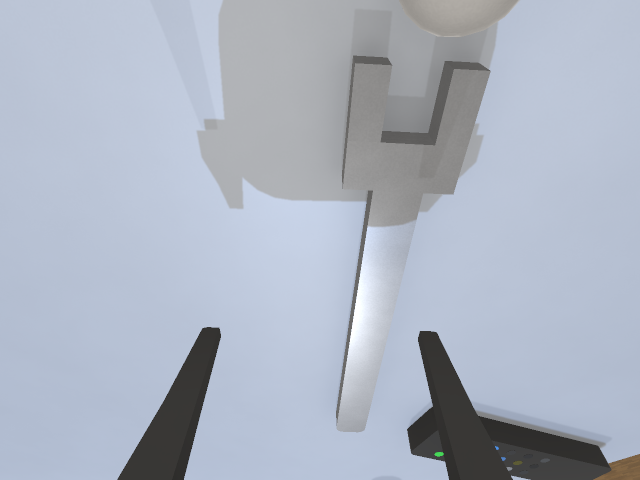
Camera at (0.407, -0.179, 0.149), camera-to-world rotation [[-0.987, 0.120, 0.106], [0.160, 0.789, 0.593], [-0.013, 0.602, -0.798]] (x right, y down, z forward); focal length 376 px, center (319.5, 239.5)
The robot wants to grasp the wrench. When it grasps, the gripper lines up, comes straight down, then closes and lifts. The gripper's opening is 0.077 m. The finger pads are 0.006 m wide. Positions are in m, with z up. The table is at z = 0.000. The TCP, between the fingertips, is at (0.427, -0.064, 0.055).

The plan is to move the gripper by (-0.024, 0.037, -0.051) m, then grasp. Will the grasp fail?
No.

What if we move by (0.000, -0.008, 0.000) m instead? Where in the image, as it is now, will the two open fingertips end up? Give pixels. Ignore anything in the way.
(213, 318) and (418, 321)

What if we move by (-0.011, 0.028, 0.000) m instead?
(266, 371) and (446, 374)
